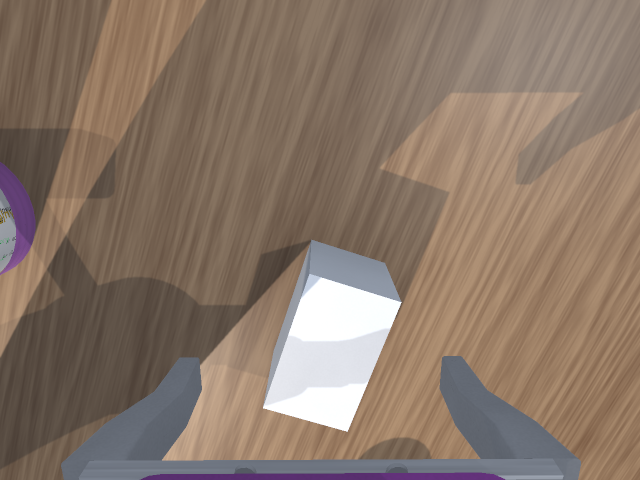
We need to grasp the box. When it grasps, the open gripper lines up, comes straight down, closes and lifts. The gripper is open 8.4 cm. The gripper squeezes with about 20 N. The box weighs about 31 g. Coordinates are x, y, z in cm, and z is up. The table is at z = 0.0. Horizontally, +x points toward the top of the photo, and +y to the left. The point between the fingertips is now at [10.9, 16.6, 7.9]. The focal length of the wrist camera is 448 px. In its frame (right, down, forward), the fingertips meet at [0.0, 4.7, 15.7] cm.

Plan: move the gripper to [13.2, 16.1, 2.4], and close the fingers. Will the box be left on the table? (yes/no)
yes

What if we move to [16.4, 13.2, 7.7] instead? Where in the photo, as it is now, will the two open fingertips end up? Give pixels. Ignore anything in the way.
[295, 220] and [559, 219]

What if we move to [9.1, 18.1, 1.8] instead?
[204, 334] and [375, 333]
